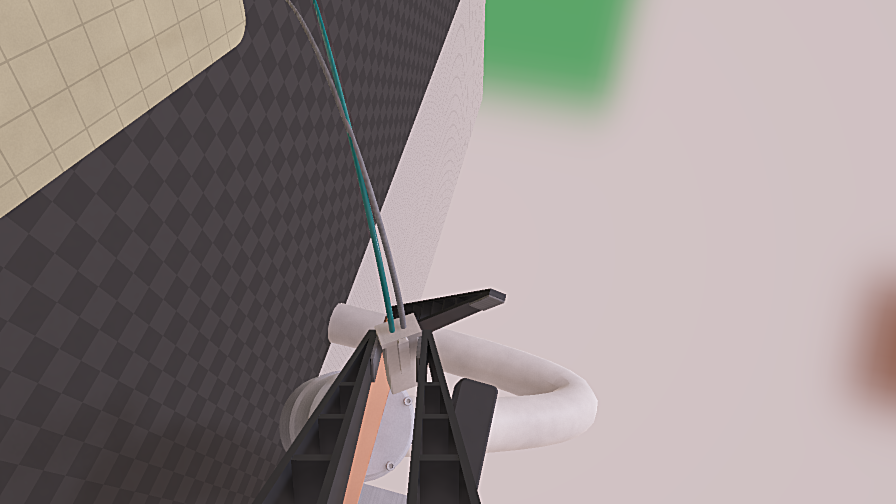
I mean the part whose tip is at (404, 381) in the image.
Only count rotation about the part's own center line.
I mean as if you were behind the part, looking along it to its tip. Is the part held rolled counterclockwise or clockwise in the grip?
counterclockwise
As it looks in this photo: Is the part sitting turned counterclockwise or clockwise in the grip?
counterclockwise
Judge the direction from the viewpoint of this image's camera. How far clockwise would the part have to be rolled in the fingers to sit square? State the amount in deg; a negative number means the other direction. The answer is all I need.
22
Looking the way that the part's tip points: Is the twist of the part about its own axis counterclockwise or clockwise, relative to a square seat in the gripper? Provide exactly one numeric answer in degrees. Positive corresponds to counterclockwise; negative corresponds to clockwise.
22
